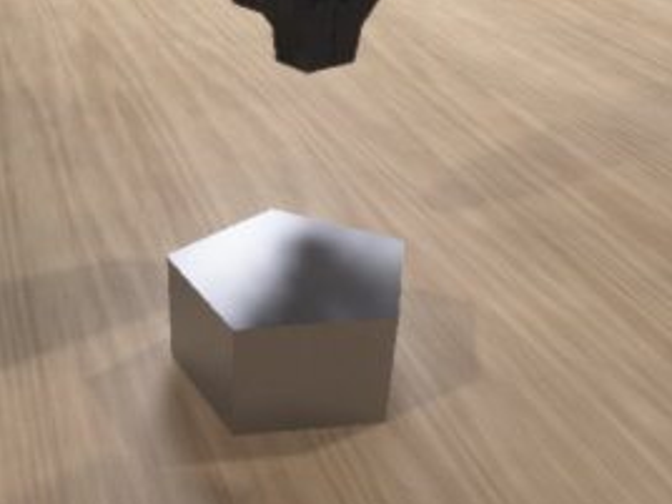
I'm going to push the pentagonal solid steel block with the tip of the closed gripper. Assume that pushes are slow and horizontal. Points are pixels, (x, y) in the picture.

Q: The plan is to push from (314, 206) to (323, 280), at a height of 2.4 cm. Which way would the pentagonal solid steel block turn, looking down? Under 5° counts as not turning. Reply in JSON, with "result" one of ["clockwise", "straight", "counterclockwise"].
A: {"result": "clockwise"}
